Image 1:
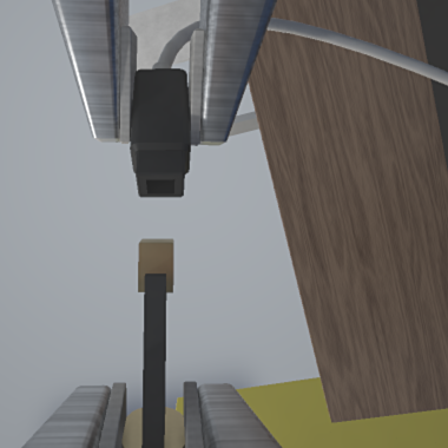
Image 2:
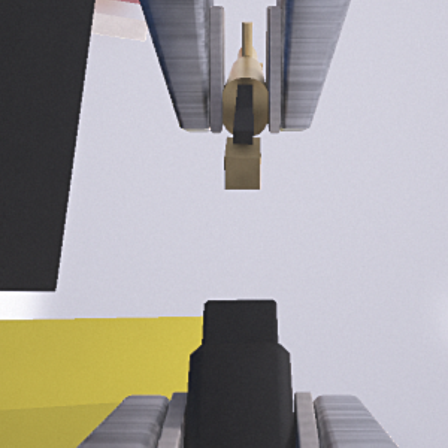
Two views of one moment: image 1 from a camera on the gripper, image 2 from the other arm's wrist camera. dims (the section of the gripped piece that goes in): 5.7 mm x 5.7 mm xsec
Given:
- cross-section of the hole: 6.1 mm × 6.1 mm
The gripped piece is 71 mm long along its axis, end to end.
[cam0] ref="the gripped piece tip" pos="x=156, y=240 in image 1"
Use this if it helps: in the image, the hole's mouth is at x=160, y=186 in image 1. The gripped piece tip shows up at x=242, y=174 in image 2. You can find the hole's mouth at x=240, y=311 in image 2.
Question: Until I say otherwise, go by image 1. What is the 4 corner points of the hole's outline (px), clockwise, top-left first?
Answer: x=146, y=179, x=174, y=179, x=174, y=193, x=147, y=193

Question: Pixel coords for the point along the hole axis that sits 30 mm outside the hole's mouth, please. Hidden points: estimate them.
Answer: x=159, y=337

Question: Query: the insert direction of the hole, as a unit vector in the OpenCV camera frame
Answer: [-0.01, -0.82, 0.57]

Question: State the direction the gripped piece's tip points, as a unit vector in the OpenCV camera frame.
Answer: [0.01, -0.99, 0.11]

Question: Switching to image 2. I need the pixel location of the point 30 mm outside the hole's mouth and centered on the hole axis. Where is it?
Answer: x=241, y=147

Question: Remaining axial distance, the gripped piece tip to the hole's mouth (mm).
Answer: 16.9 mm

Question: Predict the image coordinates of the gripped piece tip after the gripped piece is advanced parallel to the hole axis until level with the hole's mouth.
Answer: x=242, y=282

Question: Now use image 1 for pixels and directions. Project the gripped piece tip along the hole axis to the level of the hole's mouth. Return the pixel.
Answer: x=157, y=158

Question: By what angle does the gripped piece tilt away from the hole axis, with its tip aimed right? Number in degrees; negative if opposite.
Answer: 0

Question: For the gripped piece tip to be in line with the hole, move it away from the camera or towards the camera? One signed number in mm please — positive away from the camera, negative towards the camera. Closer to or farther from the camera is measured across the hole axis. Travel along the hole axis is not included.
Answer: 10.9

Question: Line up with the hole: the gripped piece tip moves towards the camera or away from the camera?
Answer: away

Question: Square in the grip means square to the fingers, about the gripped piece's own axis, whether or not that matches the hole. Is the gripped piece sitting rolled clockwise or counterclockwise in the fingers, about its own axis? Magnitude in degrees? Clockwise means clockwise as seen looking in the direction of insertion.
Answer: 0°

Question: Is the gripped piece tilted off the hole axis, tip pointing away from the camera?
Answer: no

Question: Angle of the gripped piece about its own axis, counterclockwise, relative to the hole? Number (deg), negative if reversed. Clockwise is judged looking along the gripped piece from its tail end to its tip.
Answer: 0
